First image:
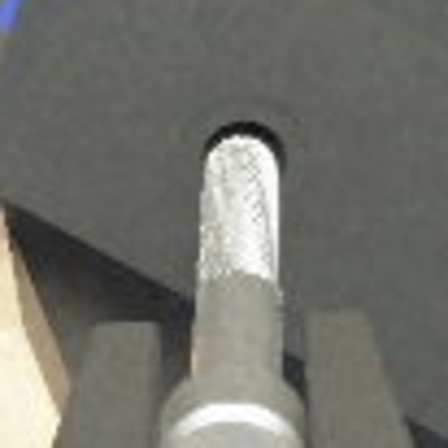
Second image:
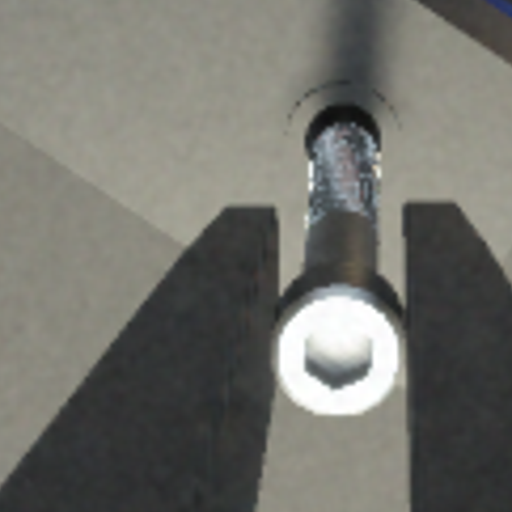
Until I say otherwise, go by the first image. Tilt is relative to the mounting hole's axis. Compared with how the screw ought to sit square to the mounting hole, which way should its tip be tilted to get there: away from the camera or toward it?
Toward it
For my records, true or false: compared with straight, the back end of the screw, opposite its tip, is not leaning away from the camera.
True
